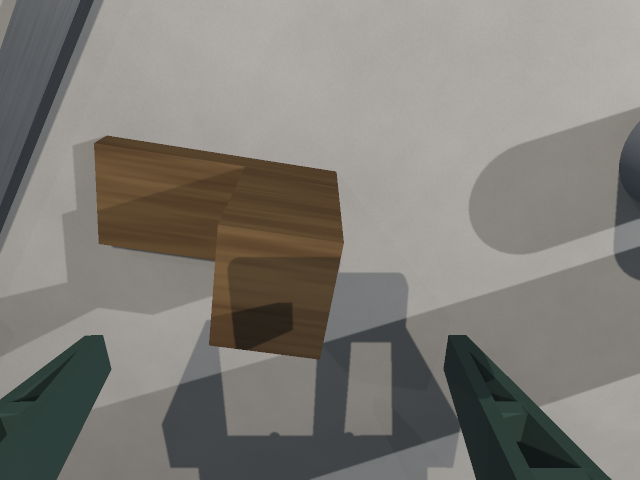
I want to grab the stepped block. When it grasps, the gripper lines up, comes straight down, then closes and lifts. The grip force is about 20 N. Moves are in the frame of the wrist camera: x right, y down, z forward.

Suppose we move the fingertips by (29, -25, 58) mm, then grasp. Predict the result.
A finger hits the stepped block on the way in.

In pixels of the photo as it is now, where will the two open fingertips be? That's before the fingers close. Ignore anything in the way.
(264, 241) and (485, 241)

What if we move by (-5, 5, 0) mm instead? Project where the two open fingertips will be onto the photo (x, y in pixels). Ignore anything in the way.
(84, 373) and (422, 372)

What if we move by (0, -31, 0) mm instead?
(107, 220) and (445, 219)

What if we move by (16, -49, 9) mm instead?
(187, 148) and (499, 148)
